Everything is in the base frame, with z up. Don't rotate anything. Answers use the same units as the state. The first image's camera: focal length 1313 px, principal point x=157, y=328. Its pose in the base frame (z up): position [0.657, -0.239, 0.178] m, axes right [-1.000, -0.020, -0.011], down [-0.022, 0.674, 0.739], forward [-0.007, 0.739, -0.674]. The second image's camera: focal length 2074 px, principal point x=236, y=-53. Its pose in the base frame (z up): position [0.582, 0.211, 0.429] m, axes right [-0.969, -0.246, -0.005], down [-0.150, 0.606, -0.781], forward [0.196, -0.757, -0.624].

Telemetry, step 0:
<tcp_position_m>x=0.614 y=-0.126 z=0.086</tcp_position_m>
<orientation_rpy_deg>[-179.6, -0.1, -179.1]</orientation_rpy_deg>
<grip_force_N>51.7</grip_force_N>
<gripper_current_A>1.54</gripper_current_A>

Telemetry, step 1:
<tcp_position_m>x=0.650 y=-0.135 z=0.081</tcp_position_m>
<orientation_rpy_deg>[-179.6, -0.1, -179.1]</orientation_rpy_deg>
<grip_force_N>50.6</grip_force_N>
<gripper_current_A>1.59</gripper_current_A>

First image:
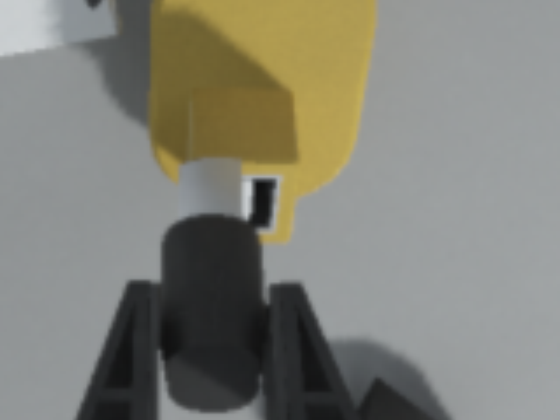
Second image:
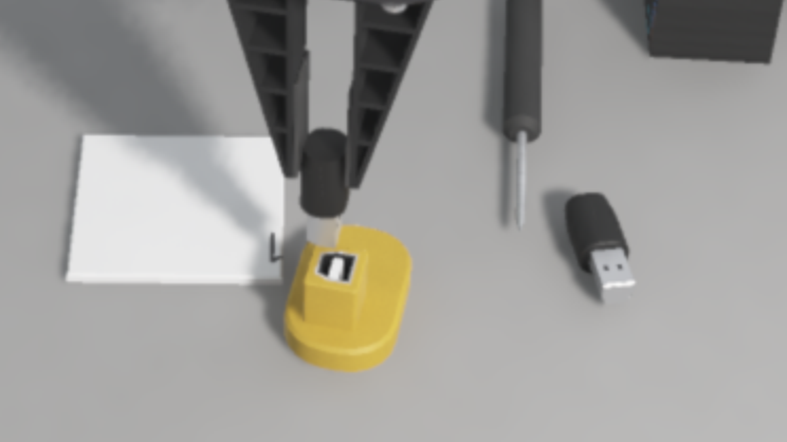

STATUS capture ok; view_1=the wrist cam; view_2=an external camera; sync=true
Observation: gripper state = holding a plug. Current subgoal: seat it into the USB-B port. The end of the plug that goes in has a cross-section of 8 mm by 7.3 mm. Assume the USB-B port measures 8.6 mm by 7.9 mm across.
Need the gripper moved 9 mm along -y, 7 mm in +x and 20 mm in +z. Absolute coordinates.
x=0.657 y=-0.144 z=0.101
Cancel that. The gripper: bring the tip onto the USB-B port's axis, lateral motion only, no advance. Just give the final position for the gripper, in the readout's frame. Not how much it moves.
x=0.646 y=-0.129 z=0.081
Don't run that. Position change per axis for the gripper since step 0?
x=0.036 y=-0.009 z=-0.005
